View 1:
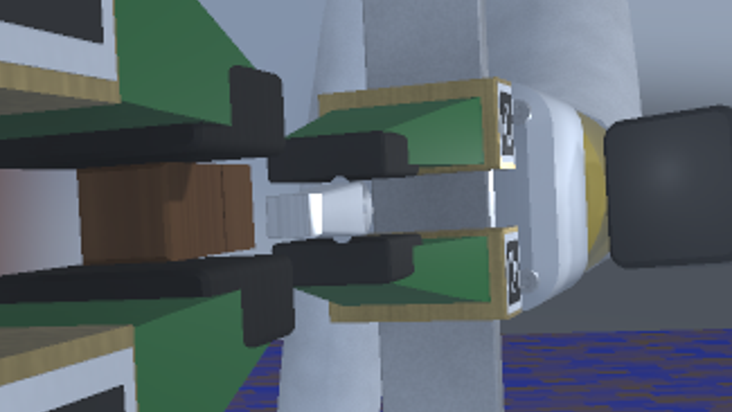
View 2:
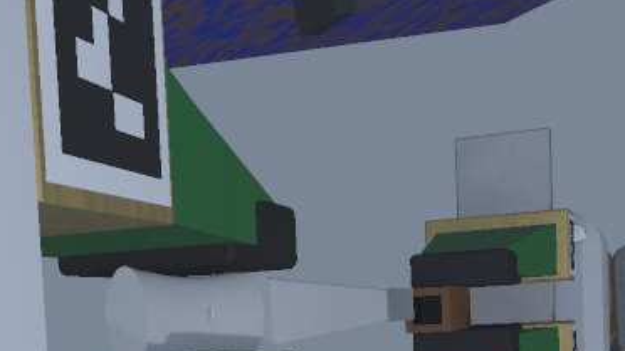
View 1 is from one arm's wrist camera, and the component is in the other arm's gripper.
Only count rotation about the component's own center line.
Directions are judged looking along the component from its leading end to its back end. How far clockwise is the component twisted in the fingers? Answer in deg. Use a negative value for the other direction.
0
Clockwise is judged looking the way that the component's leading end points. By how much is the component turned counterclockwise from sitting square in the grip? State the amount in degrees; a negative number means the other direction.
0
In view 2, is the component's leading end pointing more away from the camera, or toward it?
Away
